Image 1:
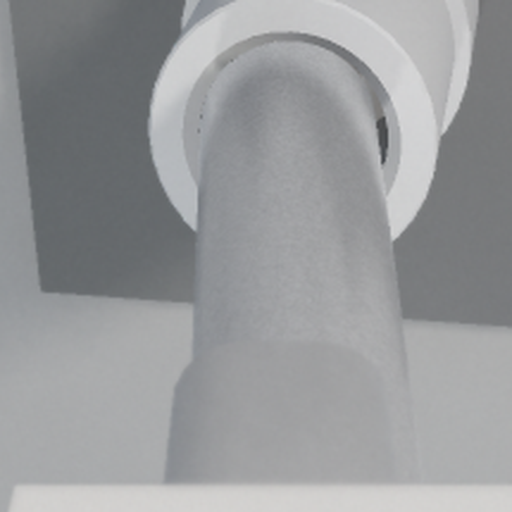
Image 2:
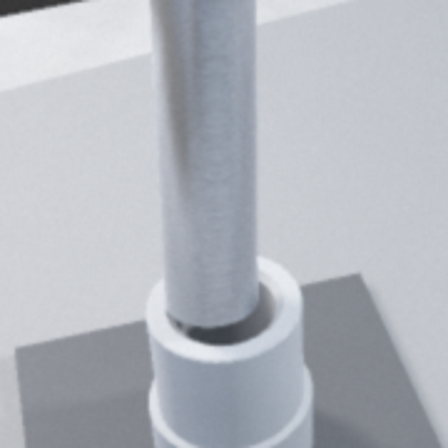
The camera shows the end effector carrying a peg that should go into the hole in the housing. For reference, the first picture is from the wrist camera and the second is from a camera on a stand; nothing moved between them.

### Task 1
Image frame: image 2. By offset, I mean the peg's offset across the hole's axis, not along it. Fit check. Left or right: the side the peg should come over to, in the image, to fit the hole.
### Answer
Right
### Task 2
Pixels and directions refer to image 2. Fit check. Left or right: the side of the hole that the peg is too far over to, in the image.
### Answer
Left
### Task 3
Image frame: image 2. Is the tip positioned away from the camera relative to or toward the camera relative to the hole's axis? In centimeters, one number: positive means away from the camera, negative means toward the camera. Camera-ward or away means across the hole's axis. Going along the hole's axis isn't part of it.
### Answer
-0.05
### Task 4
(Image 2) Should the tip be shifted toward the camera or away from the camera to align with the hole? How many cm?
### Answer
0.05 cm away
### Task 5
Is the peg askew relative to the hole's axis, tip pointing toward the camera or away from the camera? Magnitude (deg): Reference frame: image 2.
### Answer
10.3° toward
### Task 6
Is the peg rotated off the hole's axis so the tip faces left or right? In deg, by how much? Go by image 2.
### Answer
2.4° left
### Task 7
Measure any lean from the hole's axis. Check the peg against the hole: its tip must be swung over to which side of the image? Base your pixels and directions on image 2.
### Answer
Right
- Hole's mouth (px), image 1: x=291, y=143
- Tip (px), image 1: x=287, y=127
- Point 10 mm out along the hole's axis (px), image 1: x=277, y=180
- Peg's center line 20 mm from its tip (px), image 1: x=292, y=218
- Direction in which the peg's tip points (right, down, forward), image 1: [-0.02, -0.70, 0.71]
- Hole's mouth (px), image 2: x=225, y=303
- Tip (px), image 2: x=212, y=299
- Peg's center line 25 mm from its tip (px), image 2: x=209, y=197
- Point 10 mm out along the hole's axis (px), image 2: x=222, y=269
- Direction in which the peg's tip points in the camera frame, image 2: [-0.07, 0.89, 0.44]
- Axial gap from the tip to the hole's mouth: 0.19 cm
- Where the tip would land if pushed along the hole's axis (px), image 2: x=212, y=306
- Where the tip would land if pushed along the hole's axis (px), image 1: x=290, y=120
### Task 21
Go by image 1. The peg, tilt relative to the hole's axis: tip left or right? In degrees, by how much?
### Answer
10.6° left
